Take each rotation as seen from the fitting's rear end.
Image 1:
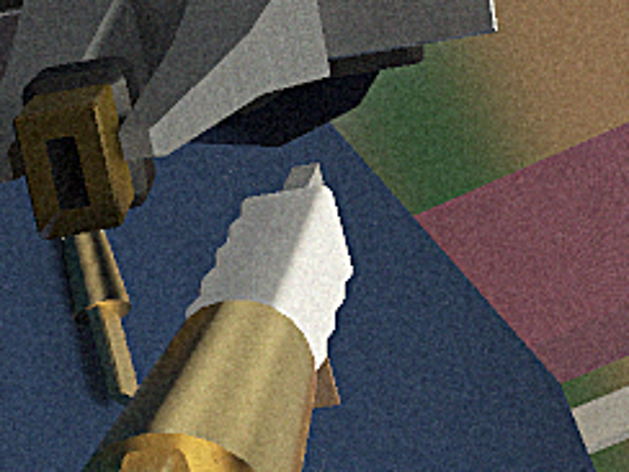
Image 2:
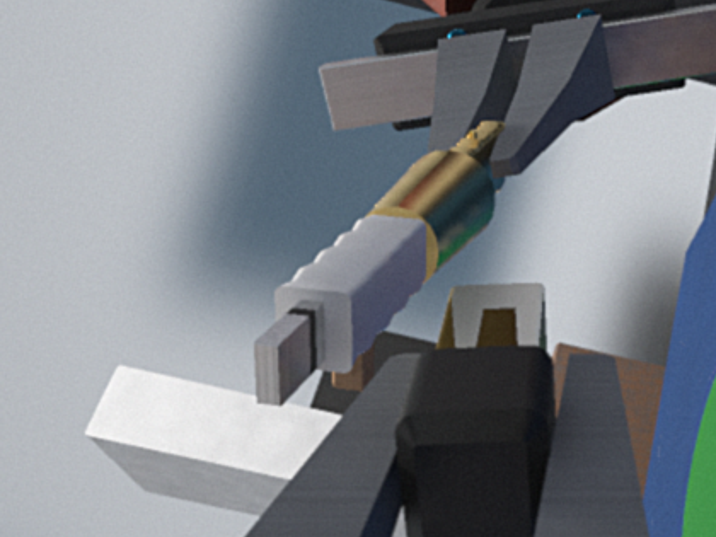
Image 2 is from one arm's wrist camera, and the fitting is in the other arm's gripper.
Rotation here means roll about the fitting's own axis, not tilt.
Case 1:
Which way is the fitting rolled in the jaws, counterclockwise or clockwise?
Counterclockwise
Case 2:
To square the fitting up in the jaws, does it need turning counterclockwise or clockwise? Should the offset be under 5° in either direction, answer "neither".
Clockwise
